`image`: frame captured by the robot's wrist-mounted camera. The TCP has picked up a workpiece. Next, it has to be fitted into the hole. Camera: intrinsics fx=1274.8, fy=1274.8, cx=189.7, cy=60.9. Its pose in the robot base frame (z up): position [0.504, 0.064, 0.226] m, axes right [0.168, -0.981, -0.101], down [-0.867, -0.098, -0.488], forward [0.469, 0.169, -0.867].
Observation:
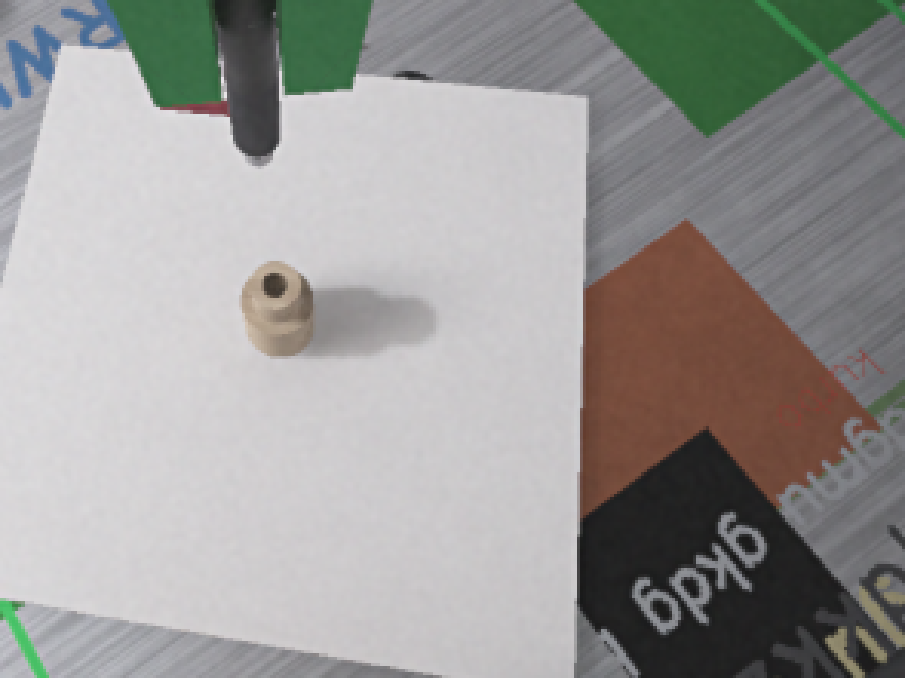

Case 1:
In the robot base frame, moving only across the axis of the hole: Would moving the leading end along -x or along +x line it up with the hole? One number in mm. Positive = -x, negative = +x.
1.4
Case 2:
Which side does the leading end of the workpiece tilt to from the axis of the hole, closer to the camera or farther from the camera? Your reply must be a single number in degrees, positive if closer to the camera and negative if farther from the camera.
-5
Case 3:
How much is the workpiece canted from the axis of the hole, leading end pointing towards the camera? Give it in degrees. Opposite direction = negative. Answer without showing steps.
-5
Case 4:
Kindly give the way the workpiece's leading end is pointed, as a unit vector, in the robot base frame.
[0.08, 0.03, -1.00]
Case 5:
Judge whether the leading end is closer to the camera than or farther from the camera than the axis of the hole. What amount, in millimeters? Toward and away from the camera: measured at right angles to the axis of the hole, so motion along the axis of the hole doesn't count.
Farther, 1.4 mm
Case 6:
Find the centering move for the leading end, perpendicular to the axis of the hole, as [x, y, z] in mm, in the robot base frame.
[-1.4, -0.3, 0.0]
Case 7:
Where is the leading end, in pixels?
(258,153)
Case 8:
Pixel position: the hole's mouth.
(275,284)
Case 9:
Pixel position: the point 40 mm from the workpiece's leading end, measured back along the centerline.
(246,20)
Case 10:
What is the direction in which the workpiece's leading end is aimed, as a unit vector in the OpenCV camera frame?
[0.08, 0.41, 0.91]
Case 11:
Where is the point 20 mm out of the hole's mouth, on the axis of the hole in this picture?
(269,240)
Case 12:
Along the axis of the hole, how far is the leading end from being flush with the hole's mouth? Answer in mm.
48.2 mm
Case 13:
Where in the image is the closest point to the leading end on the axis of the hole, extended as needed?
(259,162)
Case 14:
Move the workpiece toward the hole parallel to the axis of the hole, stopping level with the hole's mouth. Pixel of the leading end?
(274,276)
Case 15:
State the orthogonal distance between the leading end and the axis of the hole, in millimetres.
1.4 mm
